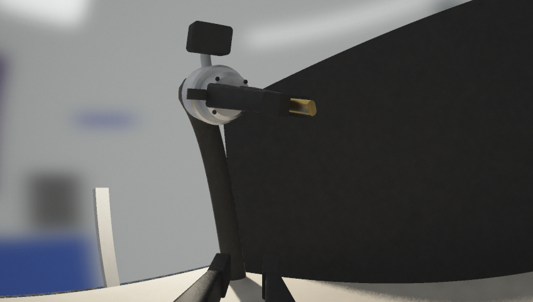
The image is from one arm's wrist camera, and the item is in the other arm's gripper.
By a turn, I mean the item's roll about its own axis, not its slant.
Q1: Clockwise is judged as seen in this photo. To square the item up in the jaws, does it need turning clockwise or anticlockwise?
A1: clockwise
